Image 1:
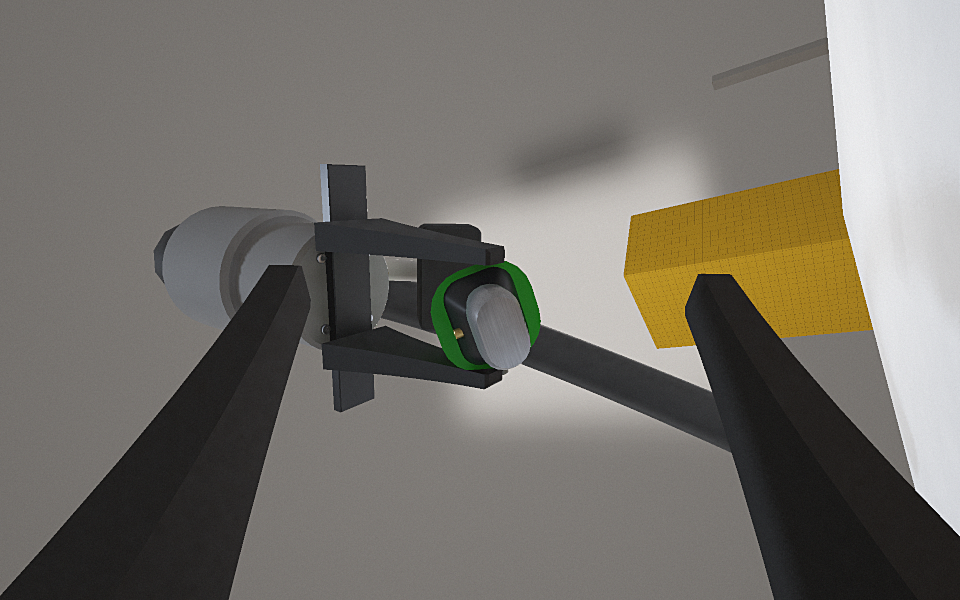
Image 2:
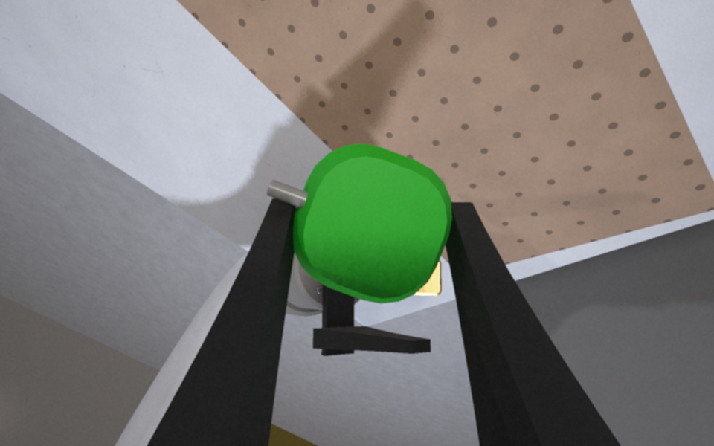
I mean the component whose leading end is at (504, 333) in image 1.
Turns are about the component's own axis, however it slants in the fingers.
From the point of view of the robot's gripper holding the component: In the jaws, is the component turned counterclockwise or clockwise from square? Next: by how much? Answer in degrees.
19 degrees clockwise

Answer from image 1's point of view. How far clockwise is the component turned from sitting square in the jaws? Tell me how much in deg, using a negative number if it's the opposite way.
-19

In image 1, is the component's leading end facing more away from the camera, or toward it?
toward

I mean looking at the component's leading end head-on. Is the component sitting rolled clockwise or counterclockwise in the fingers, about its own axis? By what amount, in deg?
19 degrees counterclockwise
